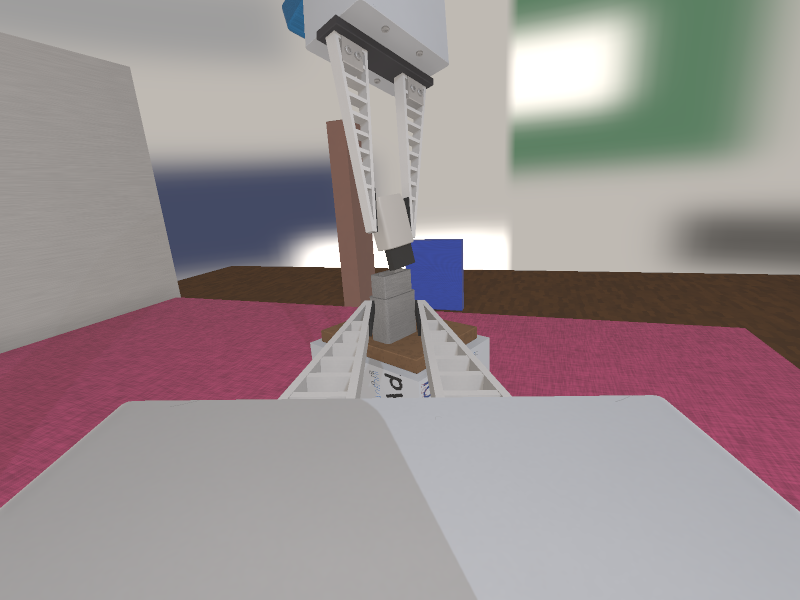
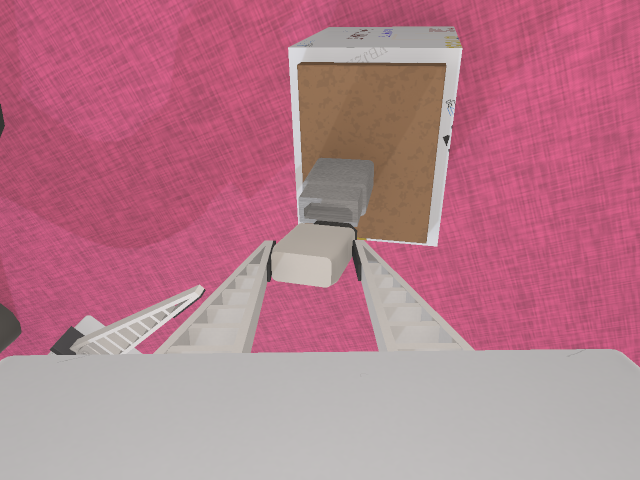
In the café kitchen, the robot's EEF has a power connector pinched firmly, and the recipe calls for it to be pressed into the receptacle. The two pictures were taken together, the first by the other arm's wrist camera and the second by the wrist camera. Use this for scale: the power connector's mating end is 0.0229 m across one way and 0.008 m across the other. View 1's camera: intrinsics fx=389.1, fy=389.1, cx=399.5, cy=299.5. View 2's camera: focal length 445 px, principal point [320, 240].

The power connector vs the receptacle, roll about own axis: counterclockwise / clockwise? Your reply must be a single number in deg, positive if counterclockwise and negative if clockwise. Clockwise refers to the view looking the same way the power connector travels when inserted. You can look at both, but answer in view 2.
1
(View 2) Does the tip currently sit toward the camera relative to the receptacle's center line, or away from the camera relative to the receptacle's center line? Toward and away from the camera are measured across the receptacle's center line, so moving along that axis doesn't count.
away
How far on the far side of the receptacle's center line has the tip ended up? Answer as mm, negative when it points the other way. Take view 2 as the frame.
5.5
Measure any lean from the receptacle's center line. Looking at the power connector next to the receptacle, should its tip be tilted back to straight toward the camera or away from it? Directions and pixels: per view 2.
Its tip should be tilted back toward the camera.
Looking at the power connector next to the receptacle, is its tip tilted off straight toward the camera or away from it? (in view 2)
Its tip is tilted off away from the camera.
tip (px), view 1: [401, 266]
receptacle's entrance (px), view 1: [391, 272]
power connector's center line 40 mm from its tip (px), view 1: [387, 210]
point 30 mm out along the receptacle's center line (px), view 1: [388, 230]
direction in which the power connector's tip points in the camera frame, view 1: [0.24, 0.95, 0.19]
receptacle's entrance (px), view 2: [328, 212]
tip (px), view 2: [333, 229]
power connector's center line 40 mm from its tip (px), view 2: [308, 260]
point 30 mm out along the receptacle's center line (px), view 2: [313, 244]
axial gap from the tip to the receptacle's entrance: 3.9 mm
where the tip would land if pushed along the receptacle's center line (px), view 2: [335, 225]
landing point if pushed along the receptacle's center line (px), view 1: [401, 272]
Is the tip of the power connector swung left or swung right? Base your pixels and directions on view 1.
It's swung right.
